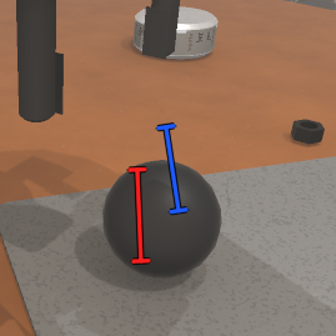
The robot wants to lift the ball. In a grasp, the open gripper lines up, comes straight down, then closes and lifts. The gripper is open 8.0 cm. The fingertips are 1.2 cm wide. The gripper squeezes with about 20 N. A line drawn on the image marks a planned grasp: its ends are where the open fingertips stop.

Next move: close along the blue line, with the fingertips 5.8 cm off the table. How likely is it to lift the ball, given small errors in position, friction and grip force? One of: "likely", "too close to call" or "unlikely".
unlikely
